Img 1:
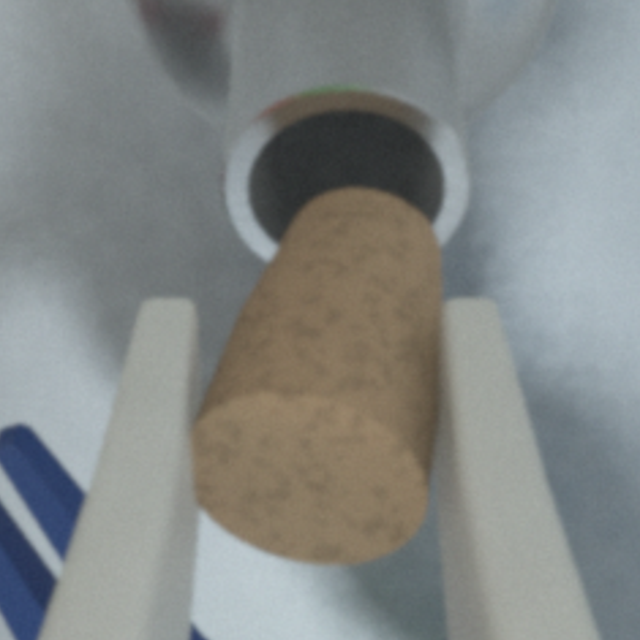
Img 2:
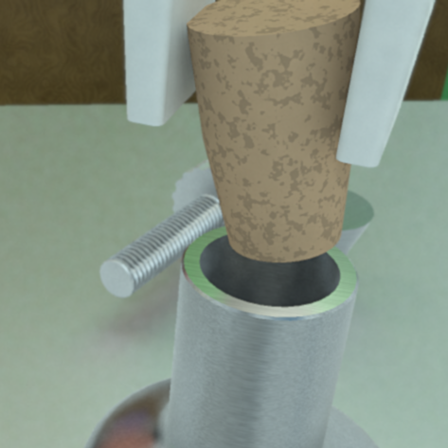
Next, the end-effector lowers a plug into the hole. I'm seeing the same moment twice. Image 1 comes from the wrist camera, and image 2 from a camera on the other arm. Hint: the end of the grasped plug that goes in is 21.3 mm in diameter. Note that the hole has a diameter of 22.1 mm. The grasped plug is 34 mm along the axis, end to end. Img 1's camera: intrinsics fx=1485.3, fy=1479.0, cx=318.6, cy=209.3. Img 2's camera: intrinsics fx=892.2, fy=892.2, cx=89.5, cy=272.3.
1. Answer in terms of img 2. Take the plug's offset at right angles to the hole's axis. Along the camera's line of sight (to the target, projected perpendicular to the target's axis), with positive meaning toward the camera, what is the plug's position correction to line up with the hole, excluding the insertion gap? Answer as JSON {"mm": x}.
{"mm": -3}
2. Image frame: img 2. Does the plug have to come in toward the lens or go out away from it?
out
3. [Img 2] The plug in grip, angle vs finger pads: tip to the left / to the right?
Right
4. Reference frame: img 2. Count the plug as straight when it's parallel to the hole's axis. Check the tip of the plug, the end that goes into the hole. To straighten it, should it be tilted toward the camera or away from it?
Away from it
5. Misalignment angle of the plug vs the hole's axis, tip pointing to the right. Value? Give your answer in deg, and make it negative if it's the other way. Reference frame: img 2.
10.6
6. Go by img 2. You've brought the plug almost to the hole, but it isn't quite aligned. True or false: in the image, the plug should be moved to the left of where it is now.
True
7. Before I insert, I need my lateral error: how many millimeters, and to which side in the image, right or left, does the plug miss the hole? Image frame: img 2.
2 mm, right
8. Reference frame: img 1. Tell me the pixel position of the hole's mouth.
(346, 191)
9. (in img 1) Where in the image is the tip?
(364, 250)
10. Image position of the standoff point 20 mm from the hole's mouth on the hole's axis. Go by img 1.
(349, 311)
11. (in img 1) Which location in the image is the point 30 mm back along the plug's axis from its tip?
(311, 452)
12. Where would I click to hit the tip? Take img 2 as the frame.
(284, 234)
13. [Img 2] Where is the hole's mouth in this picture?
(269, 266)
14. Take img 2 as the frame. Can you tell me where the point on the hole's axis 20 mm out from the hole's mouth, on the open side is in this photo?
(286, 151)
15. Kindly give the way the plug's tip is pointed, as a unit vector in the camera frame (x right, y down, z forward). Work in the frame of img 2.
[0.16, 0.86, 0.49]
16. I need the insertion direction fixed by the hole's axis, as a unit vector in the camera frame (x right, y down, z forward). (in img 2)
[-0.02, 0.83, 0.55]
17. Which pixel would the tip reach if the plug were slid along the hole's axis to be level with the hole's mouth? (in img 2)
(277, 276)
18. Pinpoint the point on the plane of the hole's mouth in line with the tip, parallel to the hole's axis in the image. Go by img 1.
(363, 207)
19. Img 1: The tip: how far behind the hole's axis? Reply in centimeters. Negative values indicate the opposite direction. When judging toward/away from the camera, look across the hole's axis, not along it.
0.2
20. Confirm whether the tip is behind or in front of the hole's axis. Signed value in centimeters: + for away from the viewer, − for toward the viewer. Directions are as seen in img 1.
0.2
